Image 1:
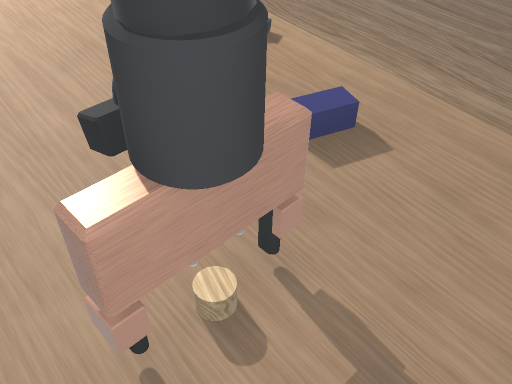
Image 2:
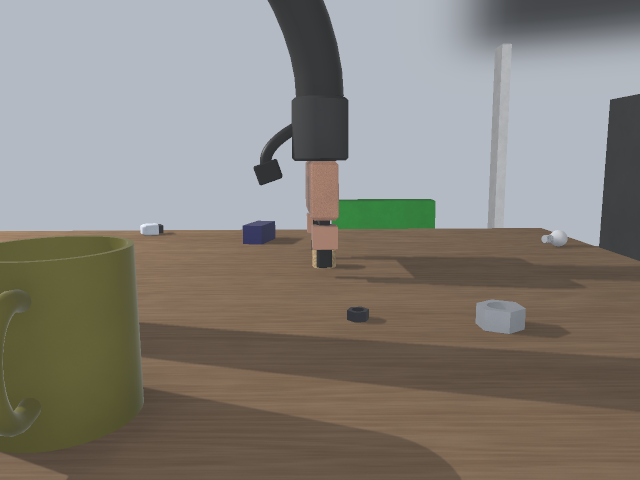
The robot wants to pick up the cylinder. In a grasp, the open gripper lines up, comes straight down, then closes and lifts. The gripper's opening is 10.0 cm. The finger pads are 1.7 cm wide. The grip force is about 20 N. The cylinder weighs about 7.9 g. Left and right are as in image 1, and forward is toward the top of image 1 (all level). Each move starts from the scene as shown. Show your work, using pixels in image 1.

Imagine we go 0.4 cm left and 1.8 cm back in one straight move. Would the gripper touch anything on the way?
Path of the gripper's tip: (208, 290) to (199, 313)
Height above the table: 1.2 cm to 1.2 cm
Nothing is in the way.
Answer: No

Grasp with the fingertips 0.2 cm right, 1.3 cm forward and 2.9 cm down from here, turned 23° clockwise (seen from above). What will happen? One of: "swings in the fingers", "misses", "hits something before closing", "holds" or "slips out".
Open fingertips: (144, 320) and (280, 281)
Their height above the table: -1.7 cm
Way in: a finger hits the table at (140, 302).
Answer: hits something before closing
